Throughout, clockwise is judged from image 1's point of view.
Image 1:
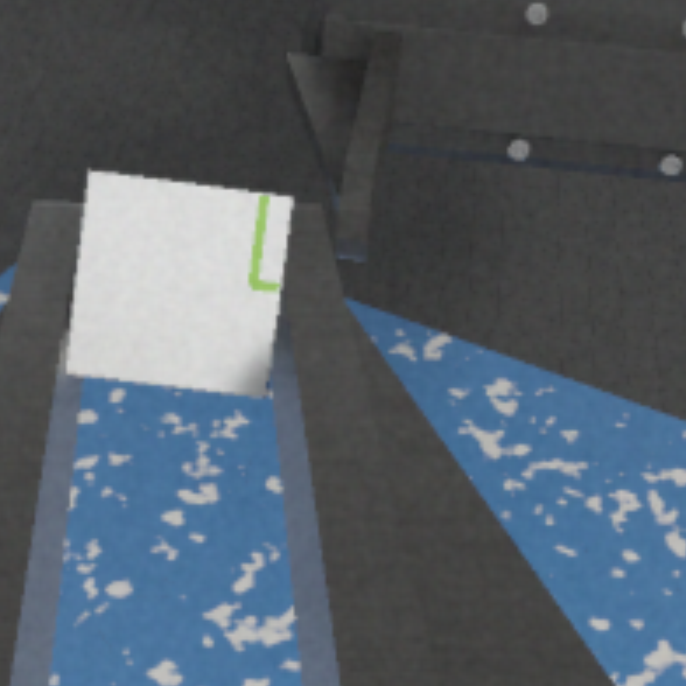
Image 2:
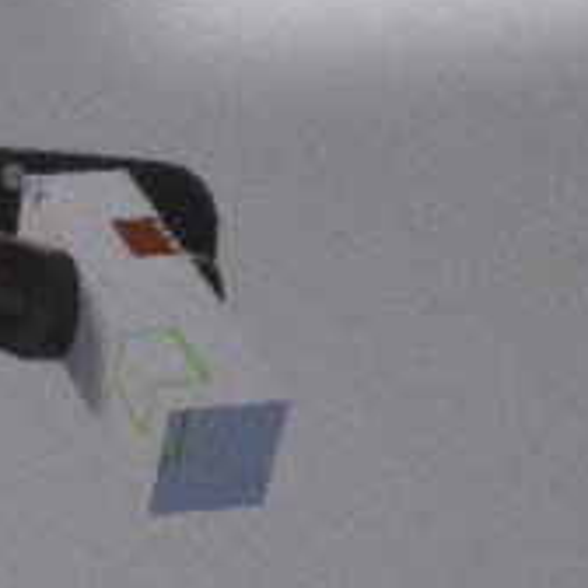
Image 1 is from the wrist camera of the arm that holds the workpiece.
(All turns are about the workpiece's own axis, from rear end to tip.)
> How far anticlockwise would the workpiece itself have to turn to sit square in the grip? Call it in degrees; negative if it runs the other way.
7
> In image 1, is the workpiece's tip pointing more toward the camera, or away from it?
Away
